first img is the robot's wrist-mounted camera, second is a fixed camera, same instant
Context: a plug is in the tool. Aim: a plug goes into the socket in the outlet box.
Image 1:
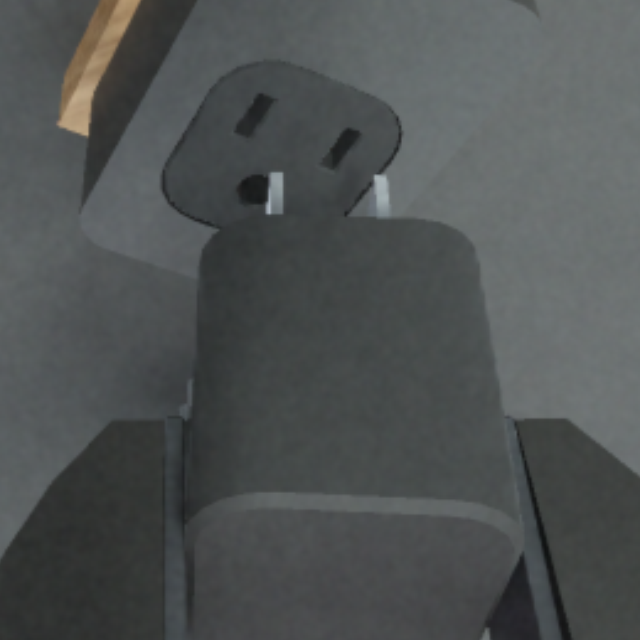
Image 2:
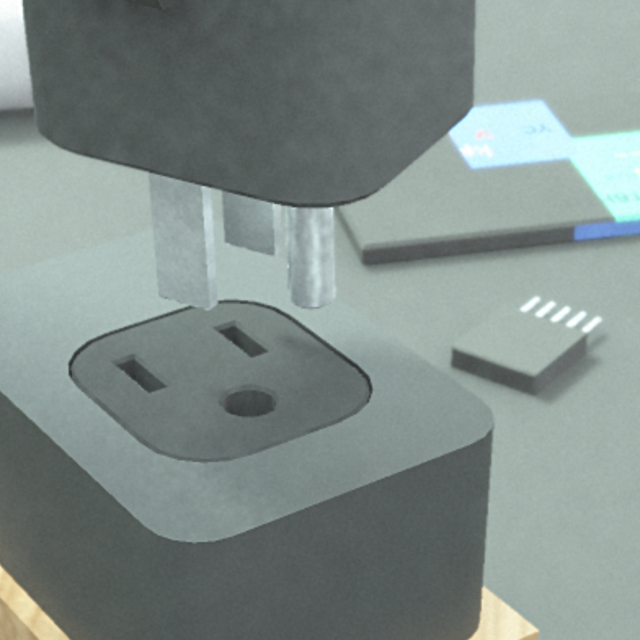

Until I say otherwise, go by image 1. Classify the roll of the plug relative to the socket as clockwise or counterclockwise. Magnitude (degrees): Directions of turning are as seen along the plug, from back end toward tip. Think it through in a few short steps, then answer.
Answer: Across its tip, its midline runs from (266,219) to (377,222)
Matched to the socket, that would run from (272,202) to (368,239)
So it's rolled about 25° counterclockwise
Answer: Counterclockwise, 25 degrees
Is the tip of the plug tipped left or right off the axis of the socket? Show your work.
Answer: Tip at (321,221)
50 mm back along its center line: (336,563)
If it were straight, that would be at (350,568)
The difference has a component of 13.8 px left
At about 10.01 px/mm, that's 13.8 / 10.01 = 1.4 mm
Its back end leans asin(1.4 / 50) = 2° that way, so its tip points right
Answer: Right
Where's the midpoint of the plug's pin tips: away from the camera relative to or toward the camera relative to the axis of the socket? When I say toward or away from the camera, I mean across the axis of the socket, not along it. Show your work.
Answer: Image 1: tip at (321,221), socket at (278,162)
Image 2: tip at (263,286), socket at (218,376)
Let g be the gap along the axis, d the offset away from image 1's camera, and s the offset to the right in image 1
s ≈ 5.0 mm
In image 1 it looks 7.9 mm out along the axis: 0.66 g + 0.75 d - 0.02 s = 7.9
In image 2 it looks 9.1 mm out along the axis: 0.86 g - 0.22 d + 0.46 s = 9.1
Solving: g = 8.7 mm, d = 3.0 mm
Answer: Away
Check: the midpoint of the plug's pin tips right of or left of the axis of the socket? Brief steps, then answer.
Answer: Tip at (321,221), socket at (278,162)
Gap along the axis ≈ 8.6 mm
Pushed straight in, it lands at (317,175)
Its miss has a component of 38.4 px right
Scale that way ≈ 7.61 px/mm
Offset = 38.4 / 7.61 = 5.0 mm
Answer: Right
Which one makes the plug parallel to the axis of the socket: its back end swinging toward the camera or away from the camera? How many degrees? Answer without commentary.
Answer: Away, 1 degree
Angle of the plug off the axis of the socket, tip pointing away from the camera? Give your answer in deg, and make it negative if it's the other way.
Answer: +1
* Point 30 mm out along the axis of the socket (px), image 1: (287,336)
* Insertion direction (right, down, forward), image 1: [0.04, -0.79, 0.62]
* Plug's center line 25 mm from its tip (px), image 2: (252,57)
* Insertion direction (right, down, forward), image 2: [0.01, 0.79, 0.62]
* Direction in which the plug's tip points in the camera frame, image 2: [0.05, 0.78, 0.63]
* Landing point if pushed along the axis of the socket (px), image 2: (264,359)
